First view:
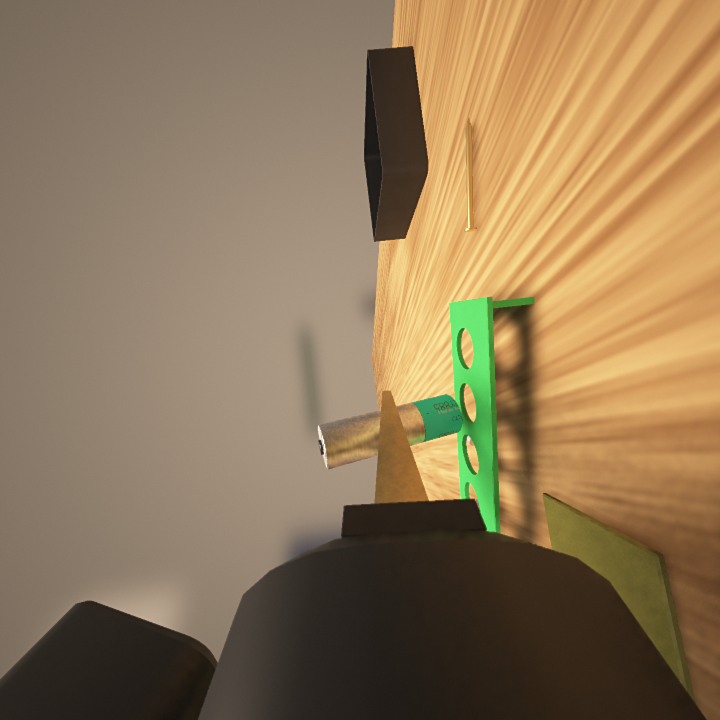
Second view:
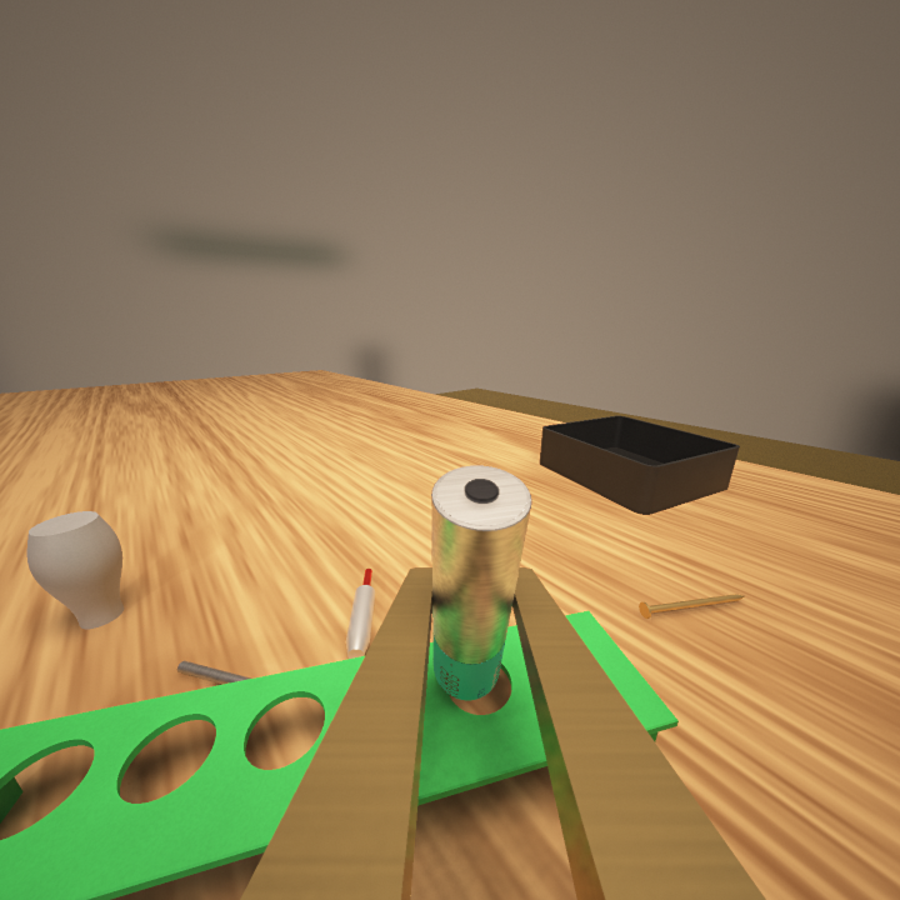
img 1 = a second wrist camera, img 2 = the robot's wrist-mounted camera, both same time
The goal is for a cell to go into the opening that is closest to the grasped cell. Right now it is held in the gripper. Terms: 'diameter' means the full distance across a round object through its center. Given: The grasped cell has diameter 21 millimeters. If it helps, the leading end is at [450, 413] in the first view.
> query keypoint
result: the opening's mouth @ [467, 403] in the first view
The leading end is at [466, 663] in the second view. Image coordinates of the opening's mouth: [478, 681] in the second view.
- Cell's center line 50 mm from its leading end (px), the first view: [362, 436]
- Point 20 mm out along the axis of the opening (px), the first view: [430, 407]
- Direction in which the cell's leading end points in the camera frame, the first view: [0.95, -0.18, 0.26]
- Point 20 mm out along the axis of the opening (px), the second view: [480, 634]
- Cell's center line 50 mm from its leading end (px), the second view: [475, 557]
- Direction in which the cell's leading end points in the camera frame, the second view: [-0.02, 0.83, 0.55]
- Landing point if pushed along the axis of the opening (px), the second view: [466, 685]
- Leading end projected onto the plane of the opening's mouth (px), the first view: [467, 411]
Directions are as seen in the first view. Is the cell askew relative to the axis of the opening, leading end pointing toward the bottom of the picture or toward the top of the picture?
Up
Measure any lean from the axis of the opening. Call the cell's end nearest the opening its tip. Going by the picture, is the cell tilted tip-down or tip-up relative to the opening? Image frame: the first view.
tip-up
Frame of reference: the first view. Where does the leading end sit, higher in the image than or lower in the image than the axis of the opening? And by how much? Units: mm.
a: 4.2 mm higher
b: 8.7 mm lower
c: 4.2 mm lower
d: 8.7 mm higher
c
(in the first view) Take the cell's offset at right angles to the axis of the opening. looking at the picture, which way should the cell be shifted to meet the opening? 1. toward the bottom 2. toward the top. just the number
2
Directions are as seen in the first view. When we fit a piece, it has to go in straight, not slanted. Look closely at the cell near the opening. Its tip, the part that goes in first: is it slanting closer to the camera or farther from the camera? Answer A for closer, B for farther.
B
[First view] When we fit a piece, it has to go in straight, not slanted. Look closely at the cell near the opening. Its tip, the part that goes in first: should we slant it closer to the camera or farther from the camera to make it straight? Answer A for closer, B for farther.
A
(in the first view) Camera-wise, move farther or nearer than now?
Nearer
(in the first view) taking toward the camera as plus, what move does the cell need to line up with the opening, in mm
+1.4 mm
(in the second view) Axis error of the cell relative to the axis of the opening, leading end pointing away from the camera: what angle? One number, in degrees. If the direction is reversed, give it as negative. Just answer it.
13.9
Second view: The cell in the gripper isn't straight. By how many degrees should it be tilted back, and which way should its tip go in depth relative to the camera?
13.9°, tip toward the camera
